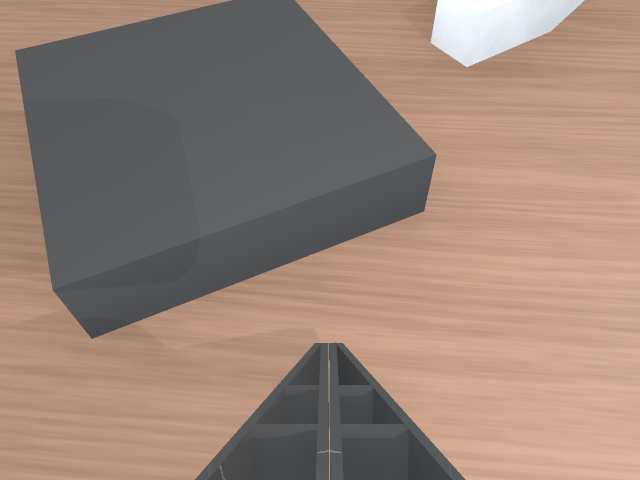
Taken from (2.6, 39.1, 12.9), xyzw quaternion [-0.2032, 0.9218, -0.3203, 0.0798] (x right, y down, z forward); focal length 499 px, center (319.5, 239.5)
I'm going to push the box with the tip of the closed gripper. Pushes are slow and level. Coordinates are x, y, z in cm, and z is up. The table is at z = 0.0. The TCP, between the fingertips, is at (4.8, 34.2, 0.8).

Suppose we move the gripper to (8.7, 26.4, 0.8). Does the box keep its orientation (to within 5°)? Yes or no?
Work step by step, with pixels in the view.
The push goes from (328, 368) to (322, 143).
In the view, it goes mostly up.
The center of mass is at (208, 126). Projected to the push's height, it's at (210, 137).
The push's line passes right of the center of mass.
Pushing up, right of the center of mass, turns it counterclockwise.
Answer: No

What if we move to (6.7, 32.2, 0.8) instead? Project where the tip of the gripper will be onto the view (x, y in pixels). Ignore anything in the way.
(297, 285)

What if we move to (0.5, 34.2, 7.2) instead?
(620, 294)
